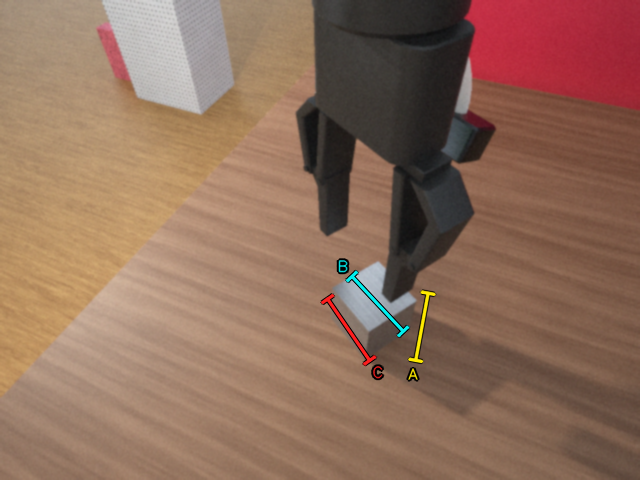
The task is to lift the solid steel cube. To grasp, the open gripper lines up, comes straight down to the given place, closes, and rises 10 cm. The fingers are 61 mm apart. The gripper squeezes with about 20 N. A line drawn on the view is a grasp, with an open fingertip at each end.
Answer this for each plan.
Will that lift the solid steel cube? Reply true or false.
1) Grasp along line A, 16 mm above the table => false
